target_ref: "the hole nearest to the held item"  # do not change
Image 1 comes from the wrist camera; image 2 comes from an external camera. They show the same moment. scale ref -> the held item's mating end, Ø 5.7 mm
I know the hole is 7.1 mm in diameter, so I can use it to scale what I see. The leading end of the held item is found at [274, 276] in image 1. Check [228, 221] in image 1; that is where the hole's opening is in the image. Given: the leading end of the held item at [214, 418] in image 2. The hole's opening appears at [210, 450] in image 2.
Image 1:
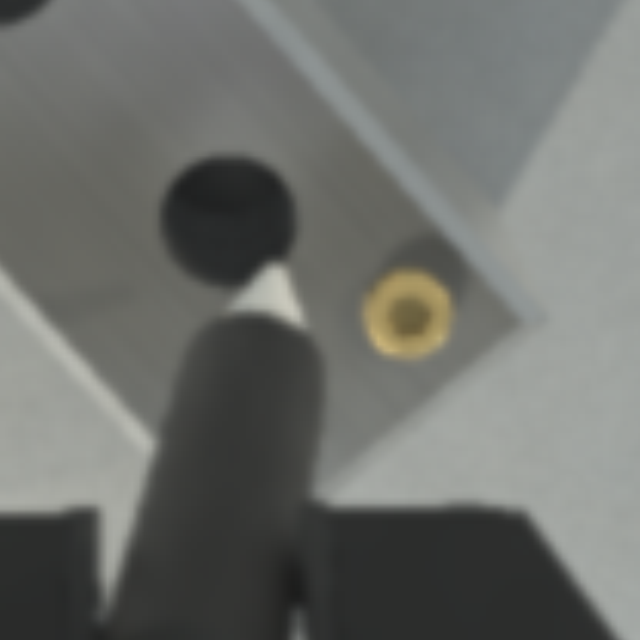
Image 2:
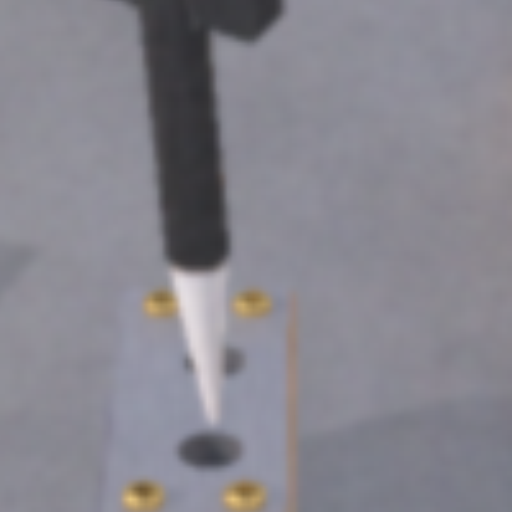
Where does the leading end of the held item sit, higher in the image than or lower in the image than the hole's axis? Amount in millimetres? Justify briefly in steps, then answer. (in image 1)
Tip at [274, 276], hole at [228, 221]
Gap along the axis ≈ 5.5 mm
Pushed straight in, it lands at [271, 251]
Its miss has a component of 29.2 px toward the bottom of the picture
Scale that way ≈ 18.87 px/mm
Offset = 29.2 / 18.87 = 1.5 mm
Final answer: 1.5 mm lower

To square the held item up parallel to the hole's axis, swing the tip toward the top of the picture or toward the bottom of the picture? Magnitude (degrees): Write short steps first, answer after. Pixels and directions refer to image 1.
Tip at [274, 276]
30 mm back along its center line: [235, 461]
If it were straight, that would be at [297, 455]
The difference has a component of 7.3 px toward the bottom of the picture
At about 23.91 px/mm, that's 7.3 / 23.91 = 0.3 mm
Its tail end leans asin(0.3 / 30) = 1° that way, so its tip points toward the top of the picture
Final answer: 1 deg down
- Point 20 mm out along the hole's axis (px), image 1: [235, 319]
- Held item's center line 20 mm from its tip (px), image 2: [196, 240]
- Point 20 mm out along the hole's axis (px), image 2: [205, 281]
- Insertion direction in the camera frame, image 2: [0.02, 0.79, 0.61]
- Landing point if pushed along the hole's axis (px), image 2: [215, 463]

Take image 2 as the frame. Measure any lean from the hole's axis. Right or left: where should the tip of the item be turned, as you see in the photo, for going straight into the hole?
left

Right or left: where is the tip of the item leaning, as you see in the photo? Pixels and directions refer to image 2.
right
